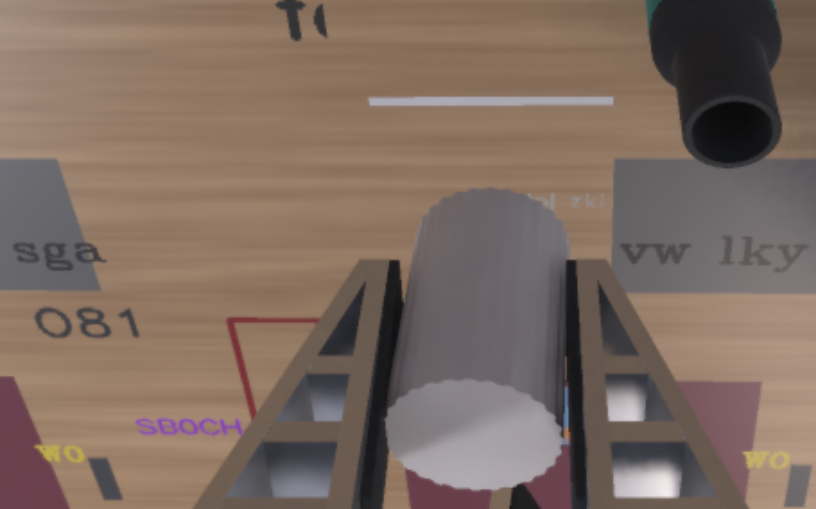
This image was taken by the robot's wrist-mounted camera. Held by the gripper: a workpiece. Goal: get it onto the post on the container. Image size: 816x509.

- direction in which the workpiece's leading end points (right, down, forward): [0.05, -0.56, 0.82]

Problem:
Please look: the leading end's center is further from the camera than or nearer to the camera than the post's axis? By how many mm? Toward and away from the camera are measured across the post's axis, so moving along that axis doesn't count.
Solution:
further, 15.0 mm
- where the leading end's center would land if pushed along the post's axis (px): (493, 241)

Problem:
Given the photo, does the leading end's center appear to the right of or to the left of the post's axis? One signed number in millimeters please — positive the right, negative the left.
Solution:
-26.6

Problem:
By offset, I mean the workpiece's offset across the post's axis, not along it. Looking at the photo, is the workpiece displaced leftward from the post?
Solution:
Yes
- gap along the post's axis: 0.4 mm
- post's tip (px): (732, 132)
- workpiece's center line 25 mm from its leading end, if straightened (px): (479, 436)
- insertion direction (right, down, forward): [0.03, -0.56, 0.83]
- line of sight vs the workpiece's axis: 47°
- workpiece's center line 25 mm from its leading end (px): (472, 436)
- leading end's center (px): (492, 243)
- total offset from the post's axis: 30.6 mm
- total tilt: 2°
